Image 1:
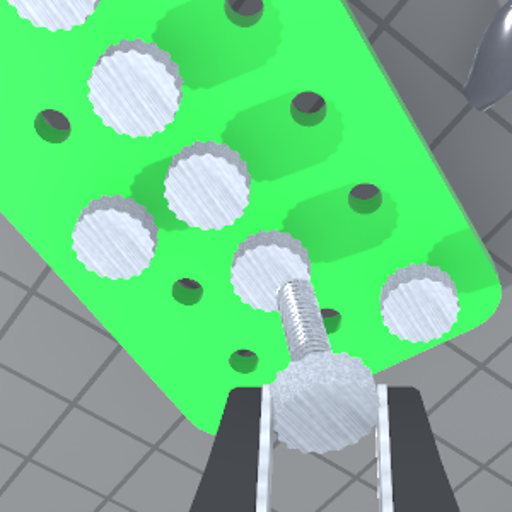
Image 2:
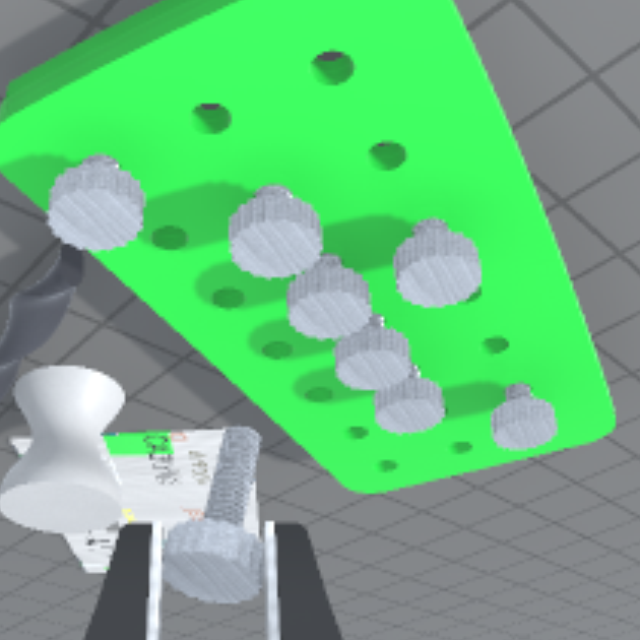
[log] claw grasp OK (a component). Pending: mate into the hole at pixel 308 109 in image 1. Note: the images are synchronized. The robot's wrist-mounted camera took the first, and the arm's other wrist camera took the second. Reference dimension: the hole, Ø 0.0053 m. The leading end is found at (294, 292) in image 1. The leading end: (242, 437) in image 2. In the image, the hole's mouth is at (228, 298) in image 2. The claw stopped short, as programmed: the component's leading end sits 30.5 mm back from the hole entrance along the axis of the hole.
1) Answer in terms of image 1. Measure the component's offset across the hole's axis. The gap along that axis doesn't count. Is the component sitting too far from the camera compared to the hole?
Yes
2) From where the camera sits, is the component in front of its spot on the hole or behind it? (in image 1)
behind
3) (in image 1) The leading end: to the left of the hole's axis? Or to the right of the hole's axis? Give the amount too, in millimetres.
0.9 mm left
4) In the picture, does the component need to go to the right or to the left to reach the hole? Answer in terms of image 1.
It needs to go to the right.
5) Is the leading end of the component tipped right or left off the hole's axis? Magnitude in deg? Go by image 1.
12 degrees left
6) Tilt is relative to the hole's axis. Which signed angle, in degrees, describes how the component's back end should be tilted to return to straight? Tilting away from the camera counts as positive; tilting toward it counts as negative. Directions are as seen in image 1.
-8°
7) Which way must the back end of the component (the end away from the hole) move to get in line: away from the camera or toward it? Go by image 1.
Toward it
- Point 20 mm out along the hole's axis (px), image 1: (306, 172)
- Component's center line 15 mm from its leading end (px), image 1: (317, 379)
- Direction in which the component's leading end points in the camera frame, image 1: [-0.20, -0.70, 0.68]
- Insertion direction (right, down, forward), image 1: [0.00, -0.60, 0.80]
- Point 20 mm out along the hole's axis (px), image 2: (229, 409)
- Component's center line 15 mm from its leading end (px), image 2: (219, 536)
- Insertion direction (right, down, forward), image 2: [0.00, -0.90, 0.43]
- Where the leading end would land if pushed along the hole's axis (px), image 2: (239, 252)
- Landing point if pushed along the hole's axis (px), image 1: (299, 179)
